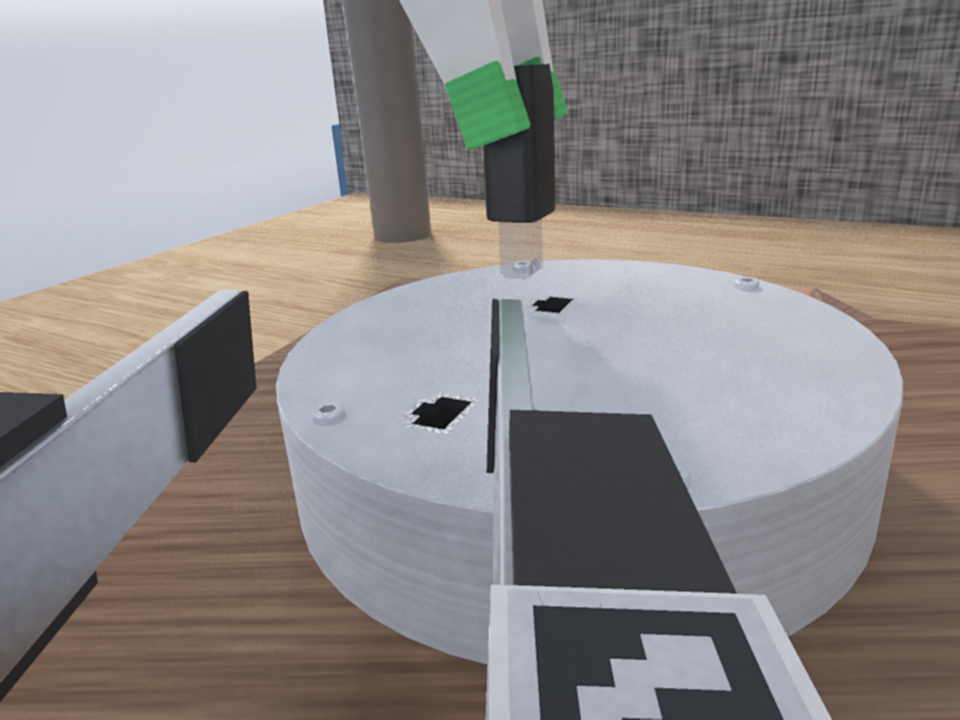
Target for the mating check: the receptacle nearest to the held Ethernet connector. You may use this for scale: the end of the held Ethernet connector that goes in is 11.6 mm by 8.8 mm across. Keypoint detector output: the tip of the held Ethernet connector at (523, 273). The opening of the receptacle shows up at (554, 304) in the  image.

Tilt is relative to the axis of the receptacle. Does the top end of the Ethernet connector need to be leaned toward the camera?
Yes

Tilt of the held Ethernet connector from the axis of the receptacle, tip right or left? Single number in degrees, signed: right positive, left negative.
0

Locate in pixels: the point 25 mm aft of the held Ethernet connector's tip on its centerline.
(520, 176)

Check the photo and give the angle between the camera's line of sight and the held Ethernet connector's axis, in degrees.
75

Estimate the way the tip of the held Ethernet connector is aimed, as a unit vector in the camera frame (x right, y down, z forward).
[0.05, 0.93, 0.37]

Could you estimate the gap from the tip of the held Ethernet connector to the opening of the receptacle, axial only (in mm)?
9.8

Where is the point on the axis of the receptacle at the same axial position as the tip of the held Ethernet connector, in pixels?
(553, 270)

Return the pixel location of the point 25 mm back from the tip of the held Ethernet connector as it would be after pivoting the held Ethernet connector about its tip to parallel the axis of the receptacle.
(519, 176)

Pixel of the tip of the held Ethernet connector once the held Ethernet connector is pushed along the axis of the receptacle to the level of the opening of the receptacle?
(524, 308)
